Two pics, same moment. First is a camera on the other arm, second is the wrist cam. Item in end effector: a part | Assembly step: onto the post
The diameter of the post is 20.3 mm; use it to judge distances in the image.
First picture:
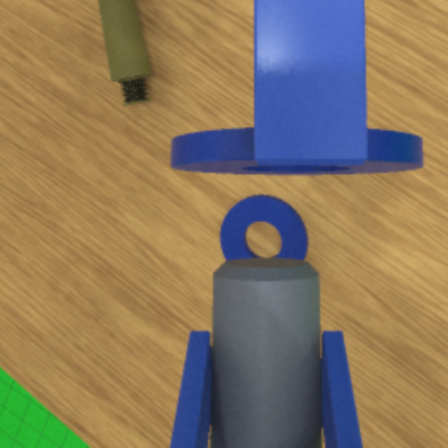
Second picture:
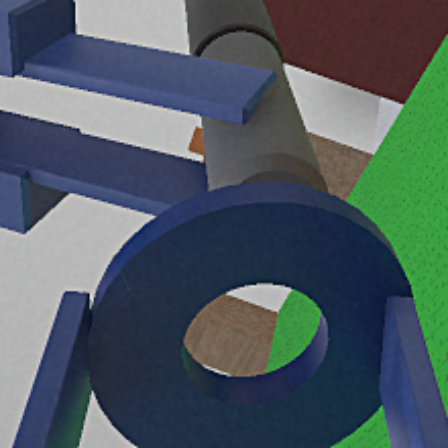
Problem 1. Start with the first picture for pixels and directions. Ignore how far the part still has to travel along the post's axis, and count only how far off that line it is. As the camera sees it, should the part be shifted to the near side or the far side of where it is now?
the far side
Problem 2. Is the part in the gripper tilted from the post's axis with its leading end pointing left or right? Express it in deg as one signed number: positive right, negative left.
0
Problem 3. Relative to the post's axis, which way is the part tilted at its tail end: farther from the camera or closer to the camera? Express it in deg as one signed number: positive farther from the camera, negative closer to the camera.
1
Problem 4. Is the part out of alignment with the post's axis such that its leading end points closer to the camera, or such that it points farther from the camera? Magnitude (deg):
1 deg closer
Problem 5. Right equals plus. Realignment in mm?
-5.7 mm
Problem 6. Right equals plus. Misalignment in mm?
5.7 mm
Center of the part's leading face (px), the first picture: (296, 168)
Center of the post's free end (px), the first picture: (266, 262)
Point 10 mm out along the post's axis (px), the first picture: (266, 208)
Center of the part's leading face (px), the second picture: (251, 319)
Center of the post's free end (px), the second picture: (272, 212)
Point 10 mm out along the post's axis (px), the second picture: (281, 251)
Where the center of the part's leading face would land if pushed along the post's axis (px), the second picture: (239, 242)
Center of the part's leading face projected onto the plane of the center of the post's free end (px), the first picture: (297, 265)
